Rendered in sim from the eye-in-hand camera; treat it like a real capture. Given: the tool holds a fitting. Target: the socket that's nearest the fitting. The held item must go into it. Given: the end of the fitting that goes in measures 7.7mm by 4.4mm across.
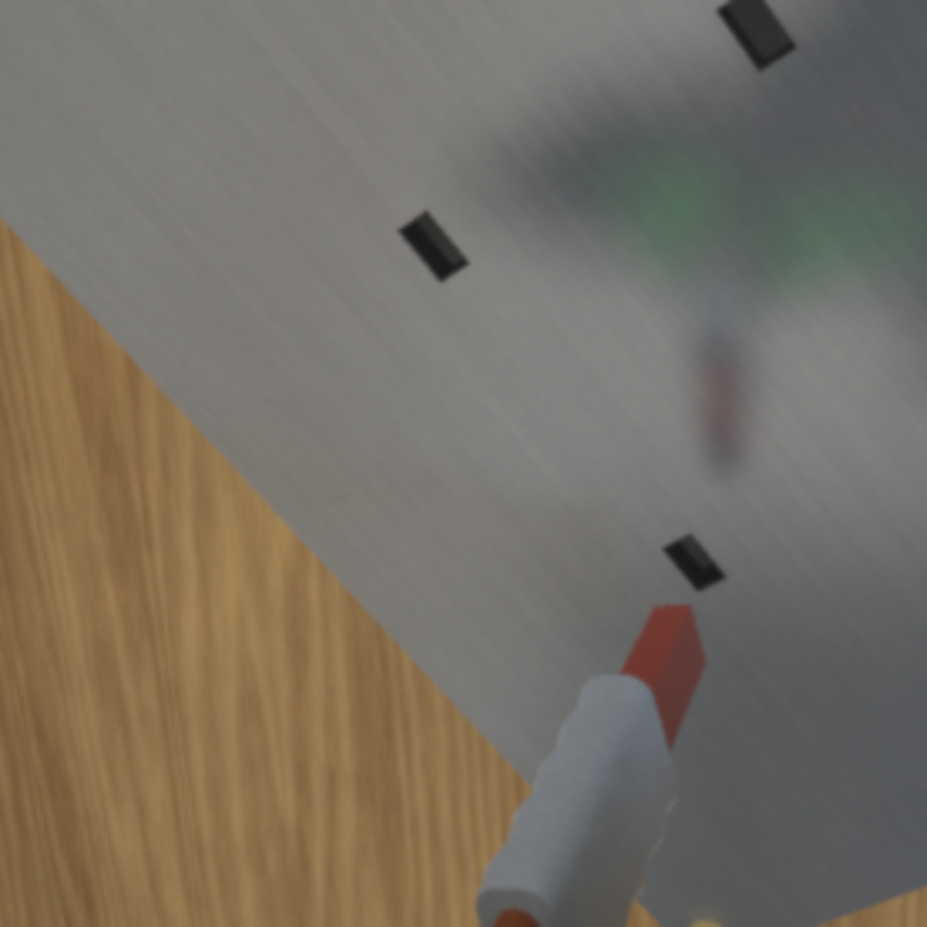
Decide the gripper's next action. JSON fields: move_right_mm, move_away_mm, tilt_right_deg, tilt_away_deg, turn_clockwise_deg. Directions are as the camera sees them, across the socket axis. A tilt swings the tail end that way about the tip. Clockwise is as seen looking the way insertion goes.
{"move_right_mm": -0.3, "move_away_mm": 5.0, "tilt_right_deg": 8, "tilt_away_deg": 4, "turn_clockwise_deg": -21}

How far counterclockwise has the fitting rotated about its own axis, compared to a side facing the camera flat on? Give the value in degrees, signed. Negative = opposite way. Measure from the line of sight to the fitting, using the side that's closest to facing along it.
34.6

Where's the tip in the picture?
(681, 632)

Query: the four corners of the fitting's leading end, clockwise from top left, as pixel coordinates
(654, 604), (691, 602), (707, 660), (671, 662)

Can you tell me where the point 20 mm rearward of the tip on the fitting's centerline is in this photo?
(626, 752)

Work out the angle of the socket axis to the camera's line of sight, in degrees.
39.0

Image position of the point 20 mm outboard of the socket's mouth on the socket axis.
(669, 673)

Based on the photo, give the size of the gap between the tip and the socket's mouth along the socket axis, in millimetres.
18.6

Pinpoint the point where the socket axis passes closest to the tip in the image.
(671, 664)

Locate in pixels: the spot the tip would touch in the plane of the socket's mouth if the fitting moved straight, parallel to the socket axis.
(703, 533)

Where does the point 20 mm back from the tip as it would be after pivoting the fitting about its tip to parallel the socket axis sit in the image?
(650, 769)
